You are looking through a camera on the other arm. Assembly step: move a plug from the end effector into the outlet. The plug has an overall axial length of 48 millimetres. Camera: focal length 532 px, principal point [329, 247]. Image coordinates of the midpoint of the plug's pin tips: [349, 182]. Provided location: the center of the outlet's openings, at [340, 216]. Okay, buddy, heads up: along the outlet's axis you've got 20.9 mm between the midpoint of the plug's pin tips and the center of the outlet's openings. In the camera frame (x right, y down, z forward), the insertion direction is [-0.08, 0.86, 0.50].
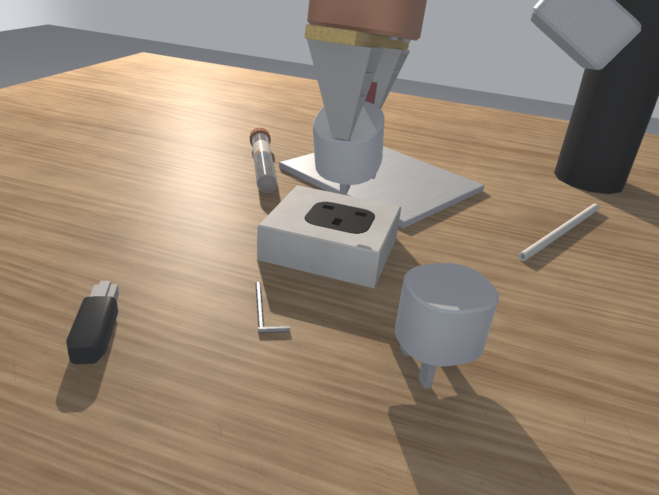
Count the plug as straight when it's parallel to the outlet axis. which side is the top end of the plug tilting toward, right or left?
left
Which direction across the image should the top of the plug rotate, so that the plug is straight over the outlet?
Right
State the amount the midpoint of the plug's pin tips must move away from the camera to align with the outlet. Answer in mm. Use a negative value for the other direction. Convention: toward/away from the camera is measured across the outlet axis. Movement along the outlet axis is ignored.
-6.5
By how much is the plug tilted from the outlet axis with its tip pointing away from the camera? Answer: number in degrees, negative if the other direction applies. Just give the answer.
19
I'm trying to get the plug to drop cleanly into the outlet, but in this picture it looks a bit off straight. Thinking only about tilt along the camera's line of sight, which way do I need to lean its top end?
Away from the camera
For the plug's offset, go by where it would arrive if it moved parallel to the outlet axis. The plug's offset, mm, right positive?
3.2 mm
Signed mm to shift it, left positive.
3.2 mm
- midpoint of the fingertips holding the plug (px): [352, 132]
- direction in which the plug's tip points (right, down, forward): [0.03, 0.65, 0.75]
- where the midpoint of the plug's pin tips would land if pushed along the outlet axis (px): [345, 212]
